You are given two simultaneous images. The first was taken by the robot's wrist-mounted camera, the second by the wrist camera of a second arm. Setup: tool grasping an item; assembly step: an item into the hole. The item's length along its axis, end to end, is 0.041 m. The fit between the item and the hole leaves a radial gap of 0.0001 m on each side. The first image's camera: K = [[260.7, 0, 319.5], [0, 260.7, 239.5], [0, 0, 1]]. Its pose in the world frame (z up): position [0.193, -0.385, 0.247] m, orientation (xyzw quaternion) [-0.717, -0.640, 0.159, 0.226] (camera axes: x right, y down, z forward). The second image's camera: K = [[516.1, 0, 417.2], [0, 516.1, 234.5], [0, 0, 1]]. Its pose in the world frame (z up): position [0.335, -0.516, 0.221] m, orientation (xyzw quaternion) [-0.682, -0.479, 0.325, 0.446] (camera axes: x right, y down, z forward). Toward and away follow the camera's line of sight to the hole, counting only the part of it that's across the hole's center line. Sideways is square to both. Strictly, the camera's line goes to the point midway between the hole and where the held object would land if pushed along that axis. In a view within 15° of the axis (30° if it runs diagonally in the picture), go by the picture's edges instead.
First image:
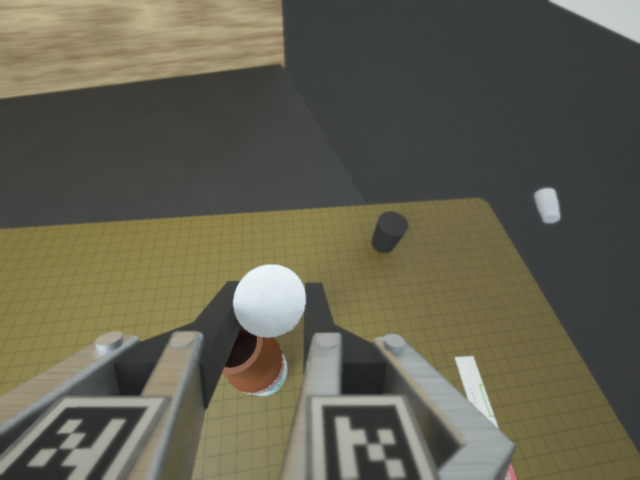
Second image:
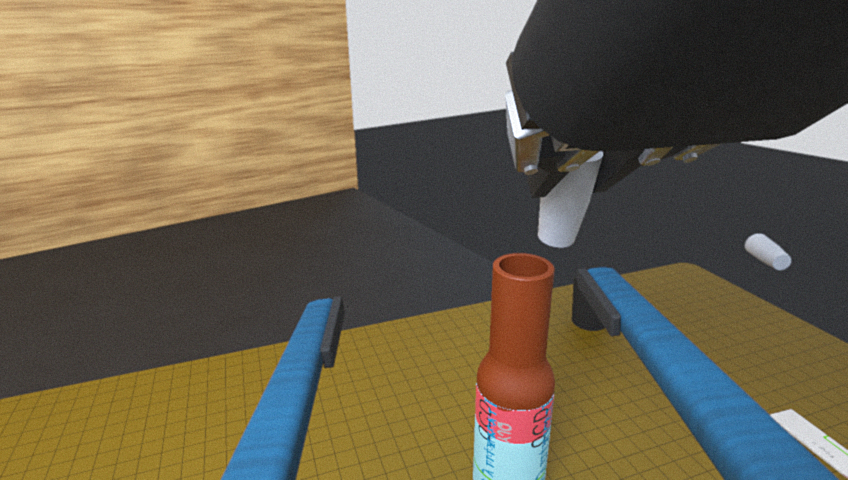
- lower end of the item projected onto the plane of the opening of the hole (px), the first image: (281, 315)
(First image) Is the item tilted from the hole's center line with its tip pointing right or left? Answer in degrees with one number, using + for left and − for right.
-6
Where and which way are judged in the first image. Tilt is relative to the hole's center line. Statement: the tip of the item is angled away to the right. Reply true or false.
true
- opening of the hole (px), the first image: (233, 342)
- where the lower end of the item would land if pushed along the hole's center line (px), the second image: (554, 249)
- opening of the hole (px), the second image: (523, 265)
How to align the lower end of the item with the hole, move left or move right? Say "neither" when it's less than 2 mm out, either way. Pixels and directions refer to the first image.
left
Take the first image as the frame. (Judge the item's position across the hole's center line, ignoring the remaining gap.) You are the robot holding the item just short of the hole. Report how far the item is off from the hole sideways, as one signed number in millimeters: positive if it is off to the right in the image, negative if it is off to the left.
+23 mm
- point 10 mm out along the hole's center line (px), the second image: (524, 243)
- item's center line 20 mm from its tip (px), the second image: (564, 197)
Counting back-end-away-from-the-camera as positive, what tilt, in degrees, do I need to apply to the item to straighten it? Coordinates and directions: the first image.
10 degrees
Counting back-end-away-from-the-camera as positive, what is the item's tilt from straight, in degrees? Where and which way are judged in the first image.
-10 degrees
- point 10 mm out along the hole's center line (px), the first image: (228, 337)
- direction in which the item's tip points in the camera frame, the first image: [-0.07, 0.35, 0.93]
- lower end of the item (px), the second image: (556, 237)
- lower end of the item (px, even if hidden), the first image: (280, 312)
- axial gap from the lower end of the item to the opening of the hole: 6 mm
